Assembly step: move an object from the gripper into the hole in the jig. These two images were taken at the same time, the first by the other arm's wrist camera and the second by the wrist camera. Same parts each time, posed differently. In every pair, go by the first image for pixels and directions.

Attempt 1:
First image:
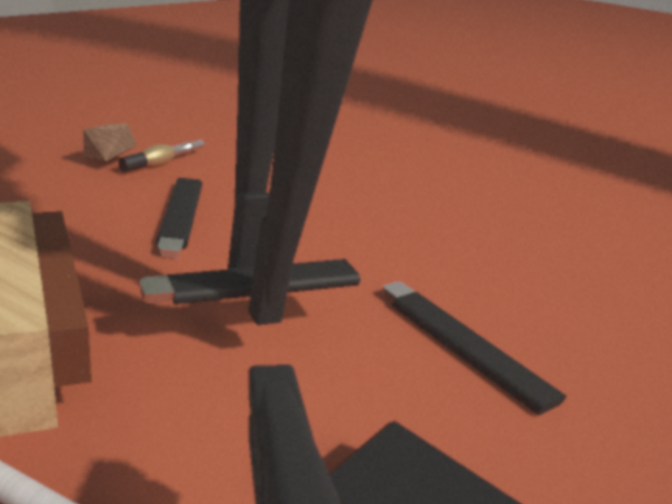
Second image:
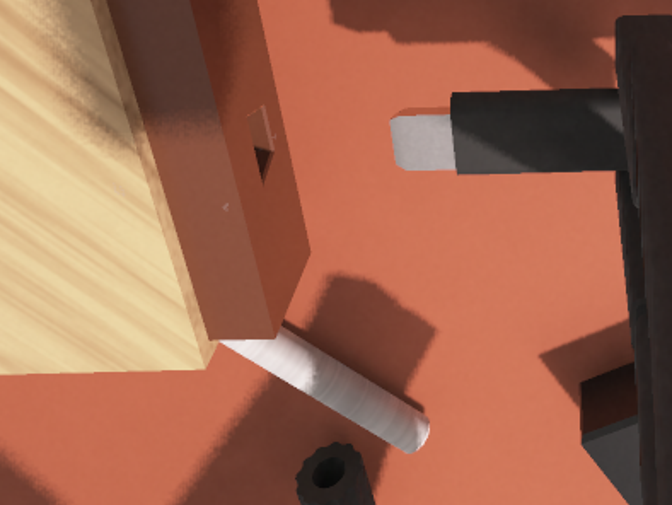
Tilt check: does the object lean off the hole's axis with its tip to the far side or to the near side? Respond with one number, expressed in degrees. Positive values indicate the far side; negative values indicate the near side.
0
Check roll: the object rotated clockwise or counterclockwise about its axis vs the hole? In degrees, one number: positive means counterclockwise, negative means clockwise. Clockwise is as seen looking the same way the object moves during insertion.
0
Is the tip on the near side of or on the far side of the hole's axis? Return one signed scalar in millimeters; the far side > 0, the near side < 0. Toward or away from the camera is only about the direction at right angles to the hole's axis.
0
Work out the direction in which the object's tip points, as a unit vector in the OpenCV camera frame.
[-0.95, 0.11, -0.28]
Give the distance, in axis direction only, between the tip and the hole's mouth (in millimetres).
19

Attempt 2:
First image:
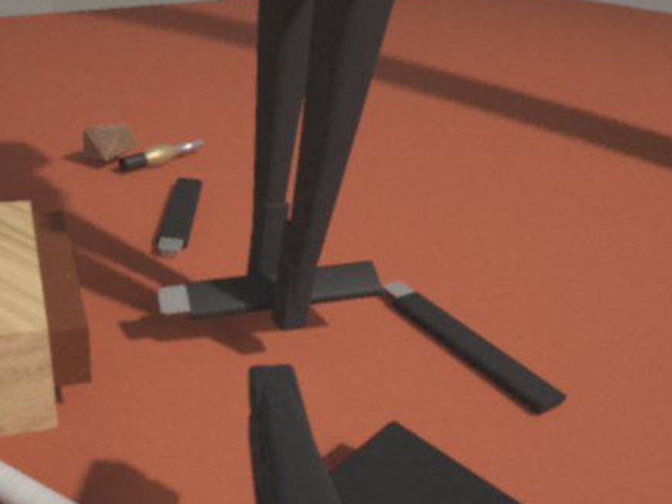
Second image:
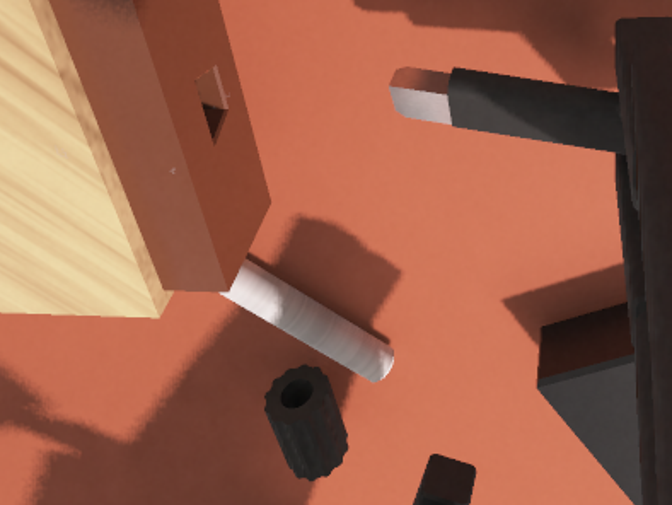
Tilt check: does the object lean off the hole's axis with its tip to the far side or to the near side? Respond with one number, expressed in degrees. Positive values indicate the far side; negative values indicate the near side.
7
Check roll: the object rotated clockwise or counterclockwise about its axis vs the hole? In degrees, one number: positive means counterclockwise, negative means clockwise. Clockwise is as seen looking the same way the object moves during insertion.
23
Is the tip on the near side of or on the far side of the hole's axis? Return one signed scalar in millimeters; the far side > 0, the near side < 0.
2
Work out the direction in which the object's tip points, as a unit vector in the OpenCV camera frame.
[-0.98, 0.13, -0.15]
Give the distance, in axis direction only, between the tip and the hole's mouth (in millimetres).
25

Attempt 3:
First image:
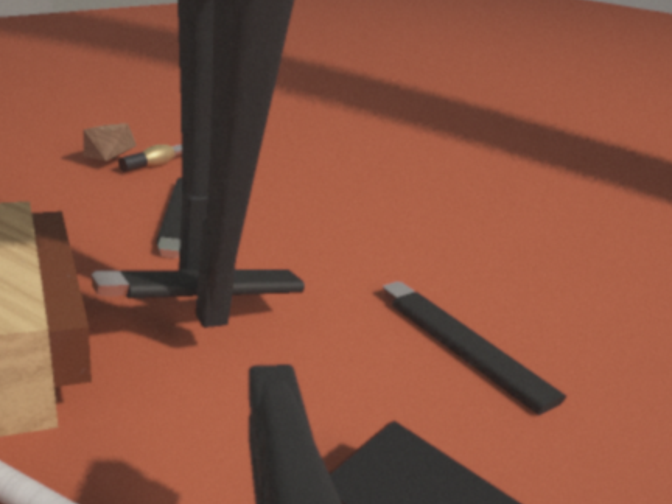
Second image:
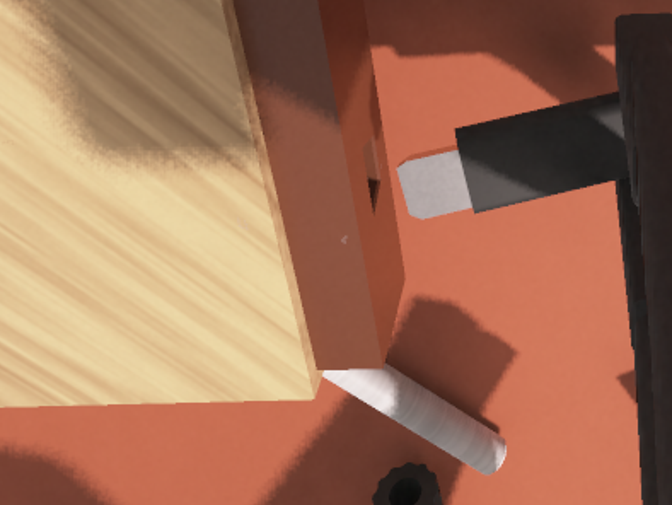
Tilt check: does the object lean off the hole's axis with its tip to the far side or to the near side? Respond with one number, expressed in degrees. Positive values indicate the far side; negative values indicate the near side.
-11
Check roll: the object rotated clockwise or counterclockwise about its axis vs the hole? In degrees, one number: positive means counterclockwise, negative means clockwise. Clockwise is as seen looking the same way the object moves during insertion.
-6
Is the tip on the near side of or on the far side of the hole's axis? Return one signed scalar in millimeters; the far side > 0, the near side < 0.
-2
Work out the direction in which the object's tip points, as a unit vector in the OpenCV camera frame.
[-0.89, 0.06, -0.46]
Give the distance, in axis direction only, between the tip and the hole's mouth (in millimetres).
5
